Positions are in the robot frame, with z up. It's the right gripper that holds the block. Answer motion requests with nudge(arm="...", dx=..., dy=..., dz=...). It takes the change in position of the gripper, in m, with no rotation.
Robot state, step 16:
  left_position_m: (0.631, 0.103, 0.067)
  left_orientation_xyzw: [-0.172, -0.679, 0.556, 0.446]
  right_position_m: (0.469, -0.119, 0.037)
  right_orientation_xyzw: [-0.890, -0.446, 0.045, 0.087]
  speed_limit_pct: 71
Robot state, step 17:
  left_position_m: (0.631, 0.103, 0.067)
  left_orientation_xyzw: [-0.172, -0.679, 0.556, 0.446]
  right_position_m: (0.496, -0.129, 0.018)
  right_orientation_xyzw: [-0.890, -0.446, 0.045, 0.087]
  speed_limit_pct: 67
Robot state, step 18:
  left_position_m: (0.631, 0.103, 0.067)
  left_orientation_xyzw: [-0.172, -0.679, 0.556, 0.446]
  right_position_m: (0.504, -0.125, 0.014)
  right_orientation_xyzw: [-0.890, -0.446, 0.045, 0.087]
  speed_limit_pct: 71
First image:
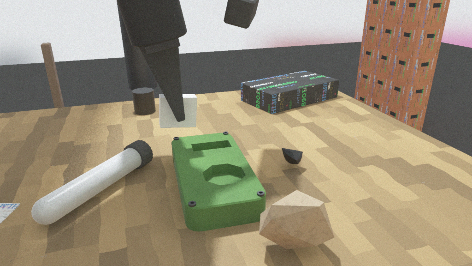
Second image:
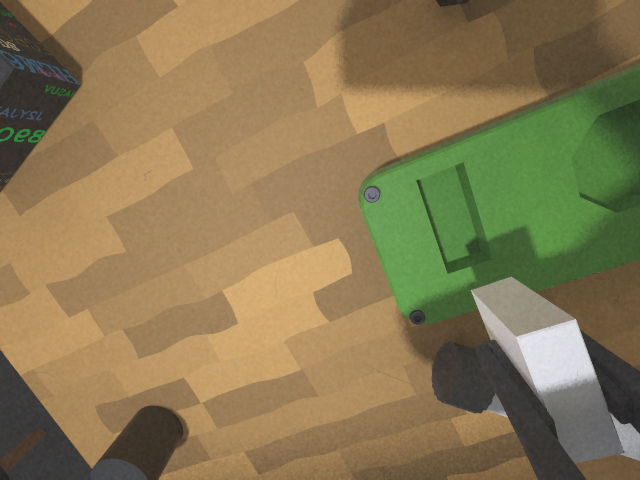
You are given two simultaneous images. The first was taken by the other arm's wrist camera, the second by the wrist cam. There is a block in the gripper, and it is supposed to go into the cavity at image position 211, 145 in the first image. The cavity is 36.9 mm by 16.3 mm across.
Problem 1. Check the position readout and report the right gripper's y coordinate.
-0.125
